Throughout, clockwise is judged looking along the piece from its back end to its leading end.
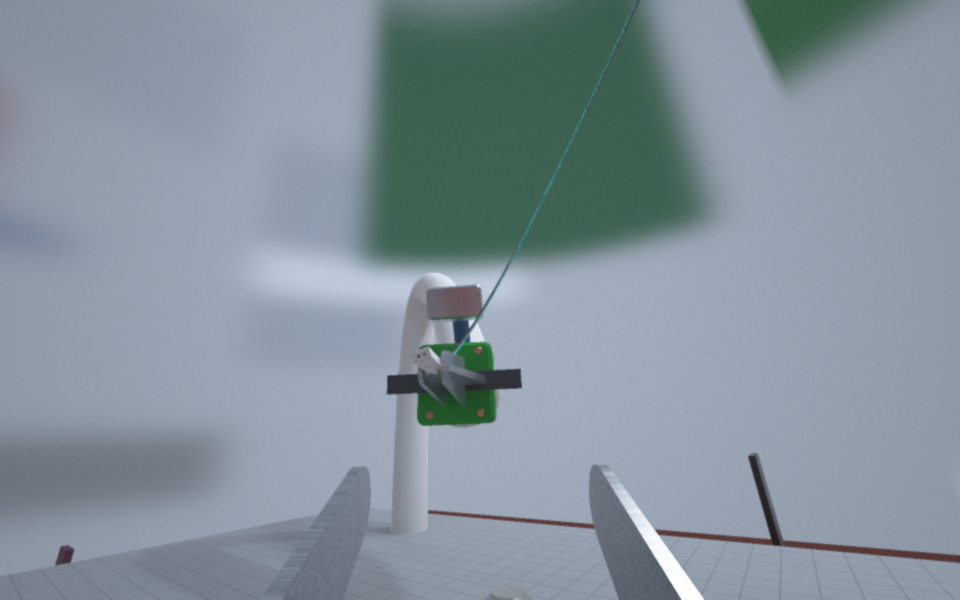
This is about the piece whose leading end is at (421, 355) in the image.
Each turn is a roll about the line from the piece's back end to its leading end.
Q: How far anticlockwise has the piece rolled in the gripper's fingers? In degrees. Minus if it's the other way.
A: -18
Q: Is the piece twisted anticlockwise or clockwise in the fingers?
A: Clockwise
